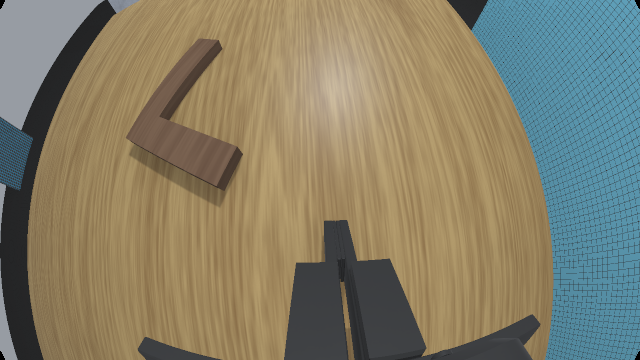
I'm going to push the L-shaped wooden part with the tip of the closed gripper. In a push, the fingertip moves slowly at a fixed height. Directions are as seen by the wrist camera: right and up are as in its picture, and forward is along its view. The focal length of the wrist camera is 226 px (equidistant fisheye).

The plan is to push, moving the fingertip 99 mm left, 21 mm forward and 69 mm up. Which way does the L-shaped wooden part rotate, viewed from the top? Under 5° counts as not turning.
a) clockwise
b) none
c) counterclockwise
b

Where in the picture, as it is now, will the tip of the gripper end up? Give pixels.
(194, 123)

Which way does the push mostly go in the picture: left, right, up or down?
left

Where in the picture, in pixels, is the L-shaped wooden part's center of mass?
(177, 109)
